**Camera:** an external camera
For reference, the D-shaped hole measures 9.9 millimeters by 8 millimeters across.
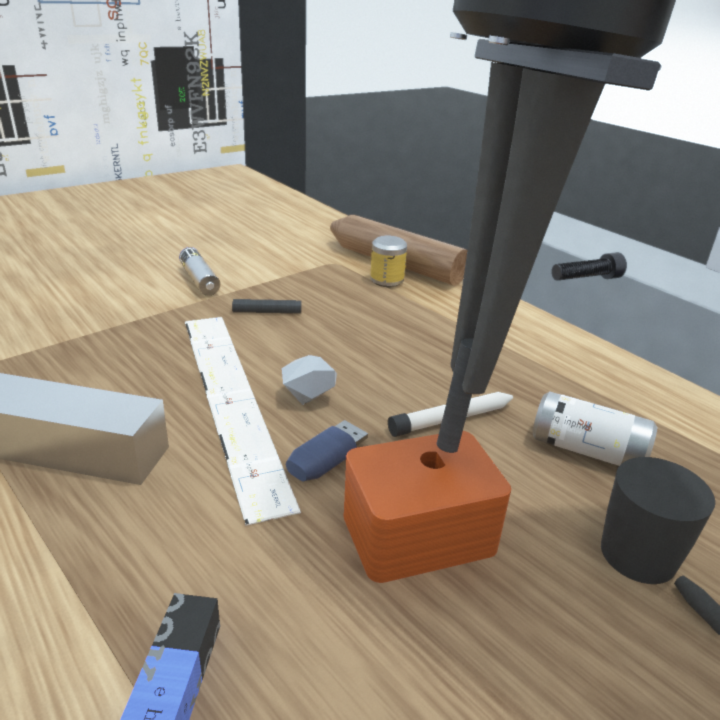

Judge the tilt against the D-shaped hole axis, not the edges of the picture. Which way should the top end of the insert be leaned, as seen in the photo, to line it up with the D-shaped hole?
Left
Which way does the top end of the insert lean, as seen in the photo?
Right
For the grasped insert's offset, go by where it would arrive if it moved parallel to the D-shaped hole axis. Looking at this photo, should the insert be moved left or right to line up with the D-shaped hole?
It should be moved left.
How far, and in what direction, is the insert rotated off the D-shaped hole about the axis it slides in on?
9 degrees clockwise
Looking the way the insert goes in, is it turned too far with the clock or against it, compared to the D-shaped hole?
With it
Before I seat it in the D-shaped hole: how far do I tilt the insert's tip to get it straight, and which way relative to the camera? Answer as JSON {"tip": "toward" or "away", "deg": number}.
{"tip": "away", "deg": 5}
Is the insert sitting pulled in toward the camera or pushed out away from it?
Pushed out away from the camera, 3 mm.
